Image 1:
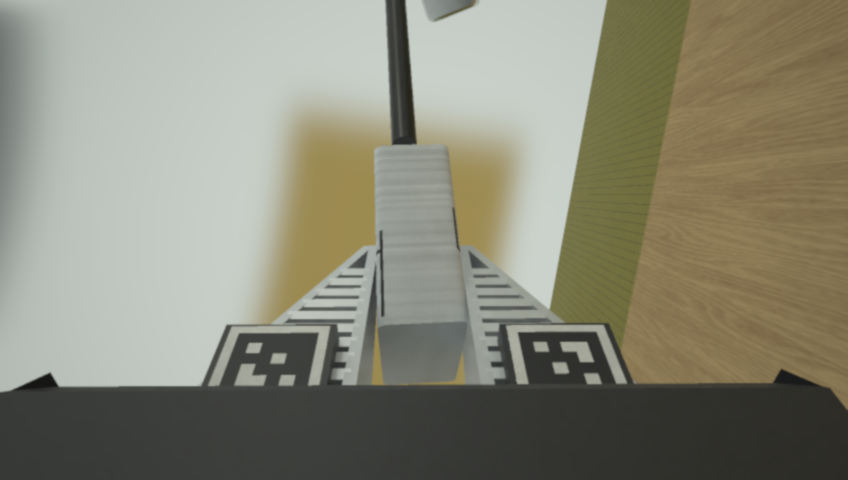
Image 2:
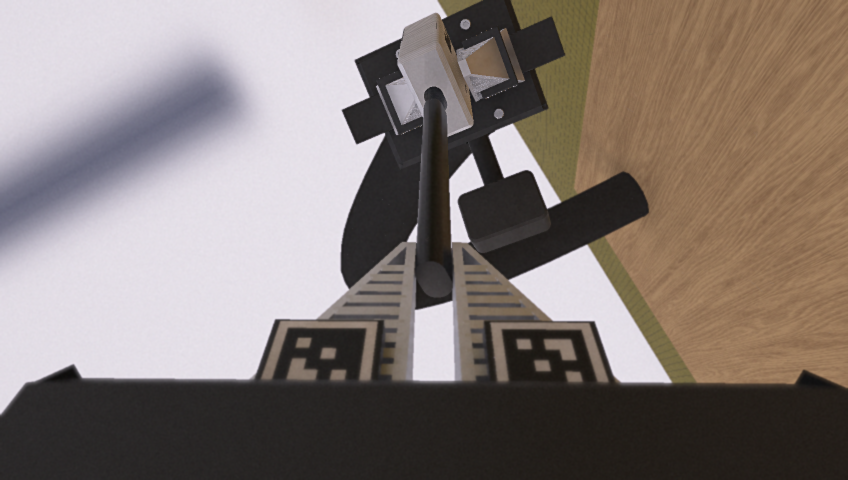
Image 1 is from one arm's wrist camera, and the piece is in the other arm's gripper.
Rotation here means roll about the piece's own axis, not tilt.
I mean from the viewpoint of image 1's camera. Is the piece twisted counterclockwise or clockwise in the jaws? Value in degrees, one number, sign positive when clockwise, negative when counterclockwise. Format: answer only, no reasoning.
24.2

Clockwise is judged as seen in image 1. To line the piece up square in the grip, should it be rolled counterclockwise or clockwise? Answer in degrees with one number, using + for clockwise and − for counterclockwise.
-24.2

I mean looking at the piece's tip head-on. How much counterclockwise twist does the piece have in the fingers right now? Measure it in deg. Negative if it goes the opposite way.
-24.2

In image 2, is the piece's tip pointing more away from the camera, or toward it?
Away

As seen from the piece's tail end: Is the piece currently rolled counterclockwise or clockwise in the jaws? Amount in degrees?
24.2° counterclockwise
